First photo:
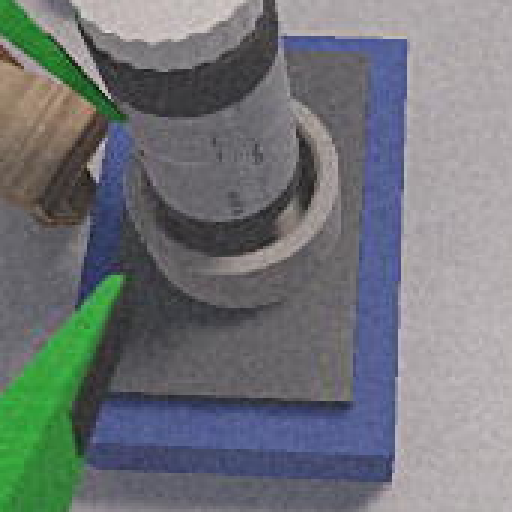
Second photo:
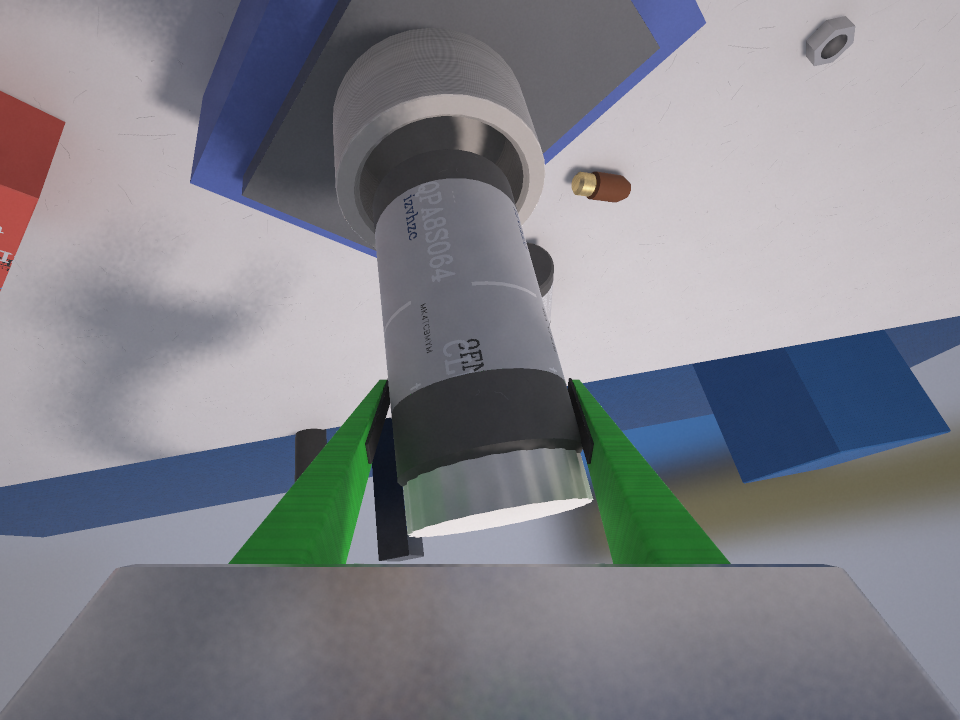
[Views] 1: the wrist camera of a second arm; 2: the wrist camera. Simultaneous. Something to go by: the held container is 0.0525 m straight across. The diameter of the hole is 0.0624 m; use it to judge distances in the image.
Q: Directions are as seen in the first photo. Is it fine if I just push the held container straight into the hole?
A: Yes. It's lined up and straight, so push it straight in.
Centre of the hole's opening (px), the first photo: [231, 174]
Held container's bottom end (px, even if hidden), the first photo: [229, 173]
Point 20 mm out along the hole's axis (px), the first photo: [223, 147]
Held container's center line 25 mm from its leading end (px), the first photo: [218, 138]
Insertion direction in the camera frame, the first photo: [0.02, 0.41, 0.91]
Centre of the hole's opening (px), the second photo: [444, 196]
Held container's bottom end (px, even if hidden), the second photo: [443, 205]
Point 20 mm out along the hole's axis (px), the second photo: [452, 236]
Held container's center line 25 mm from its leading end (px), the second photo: [452, 258]
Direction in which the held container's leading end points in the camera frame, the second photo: [-0.17, -0.89, 0.42]
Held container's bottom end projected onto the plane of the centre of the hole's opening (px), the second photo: [441, 198]
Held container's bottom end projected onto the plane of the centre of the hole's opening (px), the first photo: [230, 177]
